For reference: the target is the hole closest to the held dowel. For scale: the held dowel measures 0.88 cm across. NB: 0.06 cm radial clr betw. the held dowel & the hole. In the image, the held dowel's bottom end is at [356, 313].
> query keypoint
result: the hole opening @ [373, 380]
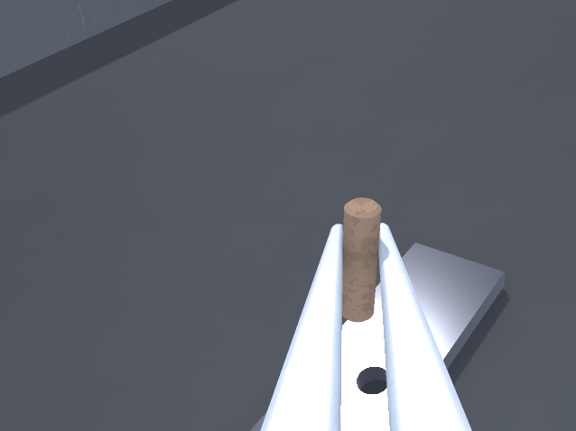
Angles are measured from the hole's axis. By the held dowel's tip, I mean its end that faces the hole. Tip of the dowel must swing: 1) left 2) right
2
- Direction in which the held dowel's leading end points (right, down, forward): [-0.04, 0.85, 0.52]
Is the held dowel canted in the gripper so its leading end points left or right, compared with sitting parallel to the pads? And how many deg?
3.8° left
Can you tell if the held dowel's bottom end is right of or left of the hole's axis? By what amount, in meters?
0.0006 m left
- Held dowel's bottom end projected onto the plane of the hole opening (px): [371, 382]
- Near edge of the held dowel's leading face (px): [358, 322]
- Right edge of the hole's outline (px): [389, 376]
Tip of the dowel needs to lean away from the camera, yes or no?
Yes
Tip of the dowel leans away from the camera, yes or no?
No
